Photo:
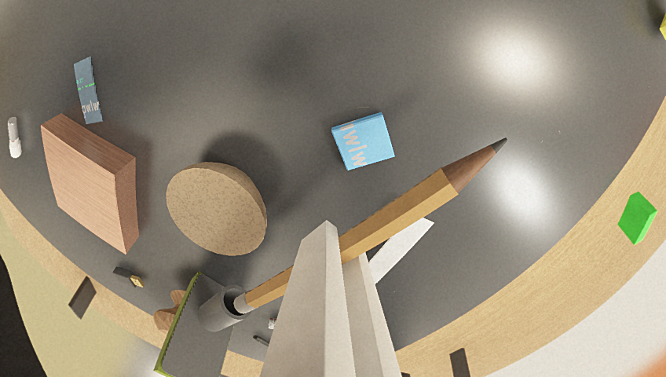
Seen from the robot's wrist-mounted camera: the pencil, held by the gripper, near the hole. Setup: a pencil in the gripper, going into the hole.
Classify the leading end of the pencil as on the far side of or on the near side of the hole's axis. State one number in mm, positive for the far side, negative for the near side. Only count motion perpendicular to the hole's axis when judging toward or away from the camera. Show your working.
Leading end at [241, 305], hole at [236, 301]
Gap along the axis ≈ 10.4 mm
Pushed straight in, it lands at [233, 309]
Its miss has a component of 6.6 px to the near side
Scale that way ≈ 1.32 px/mm
Offset = 6.6 / 1.32 = 5.0 mm
Answer: -5.0
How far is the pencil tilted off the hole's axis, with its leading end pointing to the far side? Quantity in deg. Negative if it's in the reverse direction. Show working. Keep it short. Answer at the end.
If it were straight, the pencil would be seen about 33° from end-on
It's seen about 31° from end-on
Its rear end leans 33 - 31 = 2° to the near side, so its leading end points to the far side
Answer: 2
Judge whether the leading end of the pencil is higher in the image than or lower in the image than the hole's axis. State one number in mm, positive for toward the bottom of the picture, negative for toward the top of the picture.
3.2
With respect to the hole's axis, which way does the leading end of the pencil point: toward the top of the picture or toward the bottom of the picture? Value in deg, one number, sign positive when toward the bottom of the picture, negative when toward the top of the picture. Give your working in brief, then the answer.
Leading end at [241, 305]
50 mm back along its center line: [291, 278]
If it were straight, that would be at [292, 274]
The difference has a component of 3.0 px toward the bottom of the picture
At about 2.23 px/mm, that's 3.0 / 2.23 = 1.3 mm
Its rear end leans asin(1.3 / 50) = 1° that way, so its leading end points toward the top of the picture
Answer: -1
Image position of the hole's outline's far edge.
[246, 296]
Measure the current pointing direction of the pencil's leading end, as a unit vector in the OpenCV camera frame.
[-0.70, 0.54, 0.46]
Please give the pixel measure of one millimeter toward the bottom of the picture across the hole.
1.6
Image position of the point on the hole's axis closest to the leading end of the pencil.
[244, 297]
